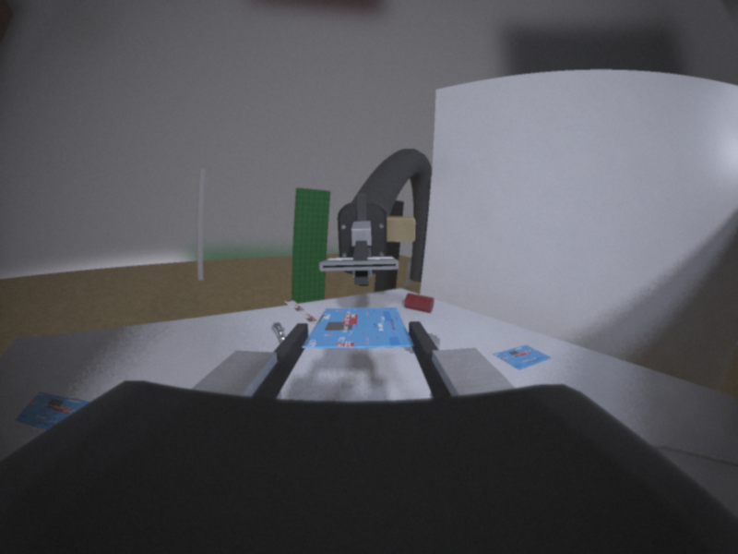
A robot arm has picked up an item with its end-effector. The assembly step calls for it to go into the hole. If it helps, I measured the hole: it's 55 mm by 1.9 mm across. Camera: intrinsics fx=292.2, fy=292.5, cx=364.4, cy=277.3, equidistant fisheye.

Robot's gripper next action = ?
Shift the item 1.5 mm to the left and 32.5 mm toward the top of the picture. Then guide it straight in.
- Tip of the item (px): (361, 308)
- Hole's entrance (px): (358, 265)
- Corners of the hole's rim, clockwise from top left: (323, 265), (394, 263), (394, 266), (323, 268)
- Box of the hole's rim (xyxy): [323, 263, 394, 268]
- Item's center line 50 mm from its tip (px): (359, 326)
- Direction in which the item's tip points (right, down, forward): [0.01, -0.11, 0.99]
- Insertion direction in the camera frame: [0.01, -0.11, 0.99]

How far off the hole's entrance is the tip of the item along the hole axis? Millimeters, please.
Unclear from nearly end-on: about 0 to 13 mm. A look from the side would settle it.
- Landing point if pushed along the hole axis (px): (361, 308)
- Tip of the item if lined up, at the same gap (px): (358, 265)
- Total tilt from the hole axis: 0°
